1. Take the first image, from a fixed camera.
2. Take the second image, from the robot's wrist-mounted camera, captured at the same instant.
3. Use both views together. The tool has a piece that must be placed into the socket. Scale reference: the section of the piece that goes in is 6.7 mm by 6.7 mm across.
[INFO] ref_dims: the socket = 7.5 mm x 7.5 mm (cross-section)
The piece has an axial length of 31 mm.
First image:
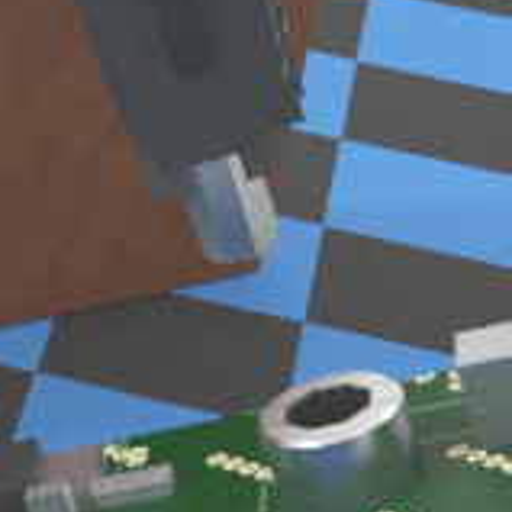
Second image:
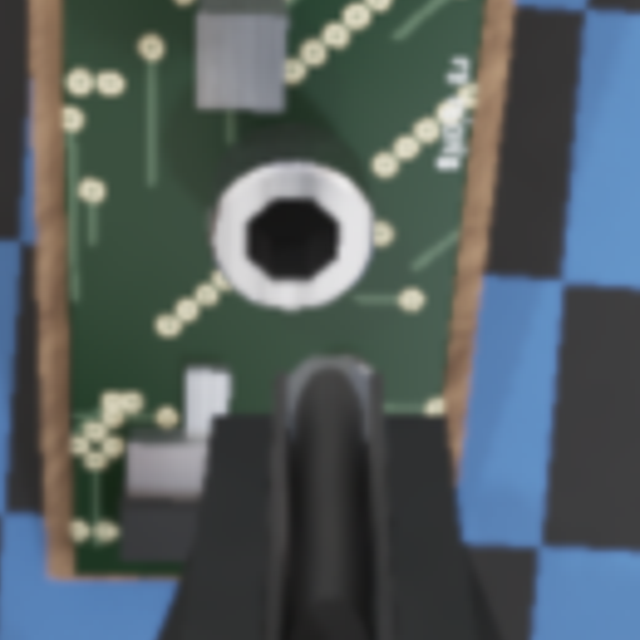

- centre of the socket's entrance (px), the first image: (328, 406)
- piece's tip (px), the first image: (244, 248)
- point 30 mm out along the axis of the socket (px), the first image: (233, 111)
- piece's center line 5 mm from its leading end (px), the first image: (228, 198)
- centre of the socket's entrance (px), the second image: (292, 240)
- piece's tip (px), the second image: (329, 388)
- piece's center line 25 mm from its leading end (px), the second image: (329, 611)
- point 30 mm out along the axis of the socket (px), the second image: (305, 456)
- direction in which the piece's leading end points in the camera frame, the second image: [0.00, -0.53, 0.85]
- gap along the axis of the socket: 17.9 mm
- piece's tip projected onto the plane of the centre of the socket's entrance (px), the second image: (319, 267)
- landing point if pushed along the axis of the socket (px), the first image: (300, 423)
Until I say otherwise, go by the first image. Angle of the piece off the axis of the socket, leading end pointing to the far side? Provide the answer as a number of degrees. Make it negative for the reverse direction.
-3
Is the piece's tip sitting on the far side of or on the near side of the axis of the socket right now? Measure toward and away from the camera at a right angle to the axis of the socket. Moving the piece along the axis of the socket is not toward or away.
near side
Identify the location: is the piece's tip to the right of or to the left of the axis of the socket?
left
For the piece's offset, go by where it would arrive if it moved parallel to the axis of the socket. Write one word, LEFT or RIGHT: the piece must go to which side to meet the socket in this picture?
RIGHT
